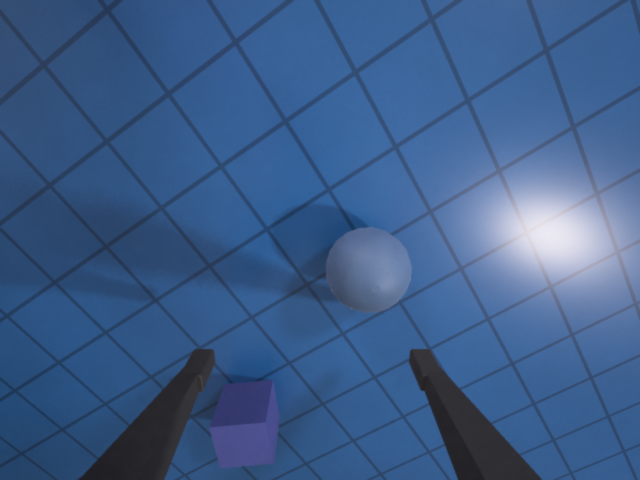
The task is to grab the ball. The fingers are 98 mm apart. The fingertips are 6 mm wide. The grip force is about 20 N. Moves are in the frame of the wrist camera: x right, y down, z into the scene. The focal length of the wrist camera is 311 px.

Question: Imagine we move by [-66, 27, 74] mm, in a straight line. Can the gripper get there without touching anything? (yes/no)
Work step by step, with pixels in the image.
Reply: Path of the gripper's tip: [312, 356] to [226, 355]
Height above the table: 44 mm to -19 mm
After 72 mm, a finger hits the table at [332, 360].
Answer: no

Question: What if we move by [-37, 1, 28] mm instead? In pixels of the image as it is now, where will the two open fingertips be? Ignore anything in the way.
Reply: [167, 340] and [333, 340]

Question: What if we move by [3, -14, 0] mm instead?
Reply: [221, 328] and [414, 328]

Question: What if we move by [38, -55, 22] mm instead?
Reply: [294, 246] and [464, 247]
